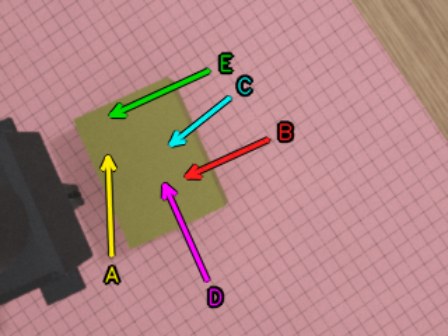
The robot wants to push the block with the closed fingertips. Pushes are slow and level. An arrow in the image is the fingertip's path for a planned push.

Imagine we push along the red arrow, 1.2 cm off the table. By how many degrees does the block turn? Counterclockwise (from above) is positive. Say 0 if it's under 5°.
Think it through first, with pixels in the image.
The push goes from (267, 139) to (187, 176).
In the image, it goes mostly left.
The center of mass is at (153, 161).
The push's line passes below the center of mass.
Pushing left, below the center of mass, turns it clockwise.
Answer: -12
